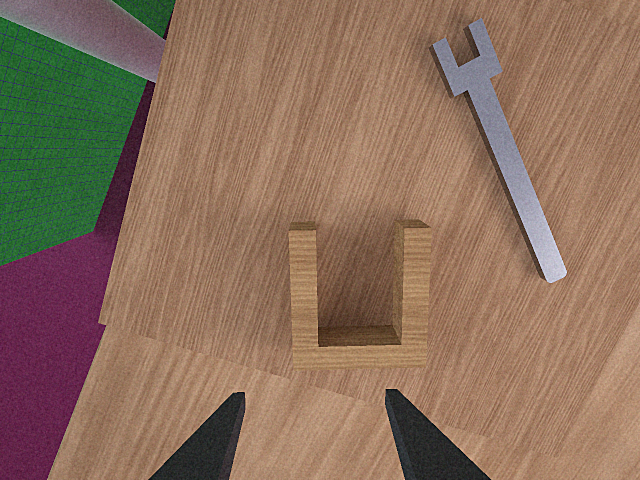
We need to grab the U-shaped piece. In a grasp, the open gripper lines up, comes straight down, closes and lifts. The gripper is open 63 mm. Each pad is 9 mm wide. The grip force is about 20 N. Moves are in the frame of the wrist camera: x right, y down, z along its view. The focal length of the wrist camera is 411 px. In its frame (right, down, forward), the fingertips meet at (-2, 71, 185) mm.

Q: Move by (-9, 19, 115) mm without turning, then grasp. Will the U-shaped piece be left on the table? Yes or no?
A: Yes
